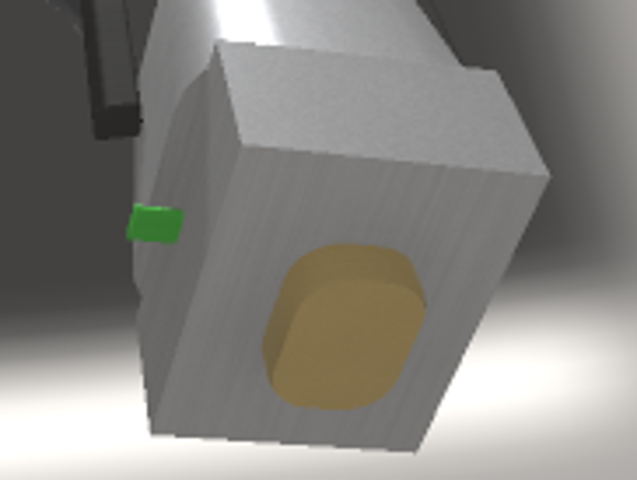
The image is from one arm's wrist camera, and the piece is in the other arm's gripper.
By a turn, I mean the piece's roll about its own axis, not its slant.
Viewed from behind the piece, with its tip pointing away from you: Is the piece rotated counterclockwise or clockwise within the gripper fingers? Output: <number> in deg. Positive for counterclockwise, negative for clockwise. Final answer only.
16
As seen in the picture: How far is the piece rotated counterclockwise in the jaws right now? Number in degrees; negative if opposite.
-16
